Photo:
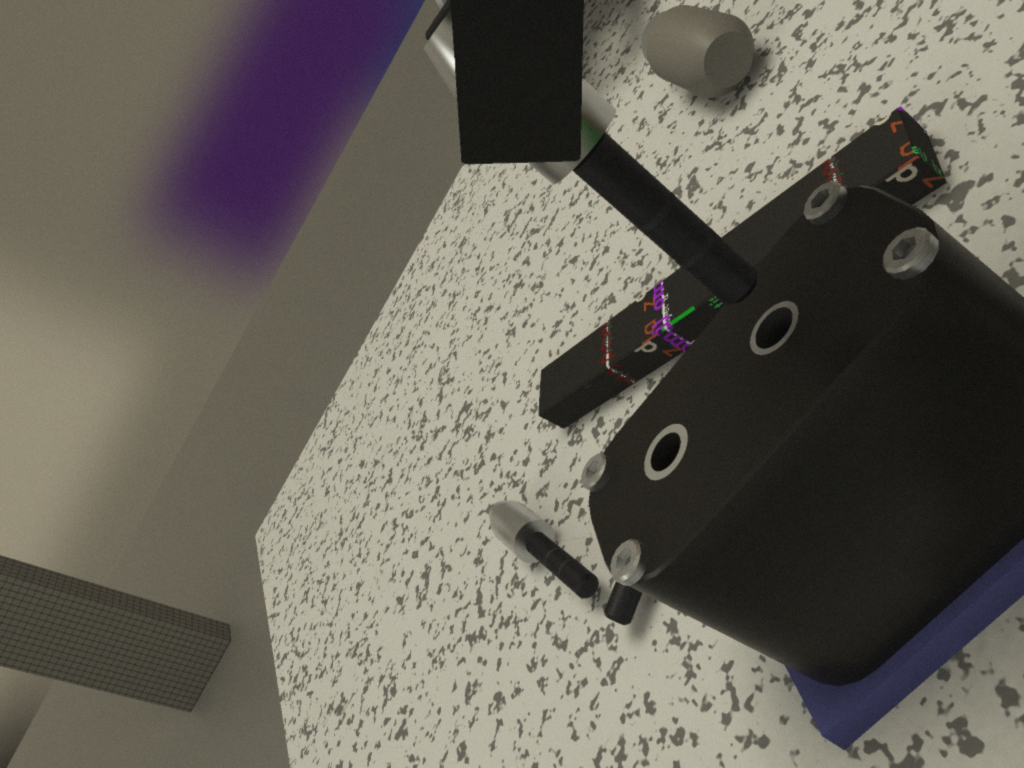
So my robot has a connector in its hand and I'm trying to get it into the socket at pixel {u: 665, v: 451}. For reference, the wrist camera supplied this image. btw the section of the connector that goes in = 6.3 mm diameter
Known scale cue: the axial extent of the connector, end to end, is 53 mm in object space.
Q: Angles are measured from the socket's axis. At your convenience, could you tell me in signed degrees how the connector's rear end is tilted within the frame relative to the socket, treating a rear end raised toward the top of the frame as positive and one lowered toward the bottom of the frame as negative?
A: +6.3°
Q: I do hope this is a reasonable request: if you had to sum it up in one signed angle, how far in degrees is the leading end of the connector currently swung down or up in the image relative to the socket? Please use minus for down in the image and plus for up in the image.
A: -6.3°
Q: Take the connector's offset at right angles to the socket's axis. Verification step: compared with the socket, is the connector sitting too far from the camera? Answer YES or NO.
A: NO
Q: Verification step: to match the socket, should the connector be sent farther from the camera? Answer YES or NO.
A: YES
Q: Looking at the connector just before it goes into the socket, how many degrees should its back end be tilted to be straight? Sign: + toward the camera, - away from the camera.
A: +5.9°
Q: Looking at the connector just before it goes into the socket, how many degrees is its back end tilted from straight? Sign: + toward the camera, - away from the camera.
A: -5.9°
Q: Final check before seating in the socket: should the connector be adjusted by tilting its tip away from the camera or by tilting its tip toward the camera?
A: It should be adjusted by tilting its tip 5.9° away from the camera.
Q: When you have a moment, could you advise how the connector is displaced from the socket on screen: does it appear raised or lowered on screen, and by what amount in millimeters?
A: Raised, 26.0 mm
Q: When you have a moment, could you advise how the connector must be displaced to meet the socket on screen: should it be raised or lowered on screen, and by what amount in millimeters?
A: Lowered, 26.0 mm
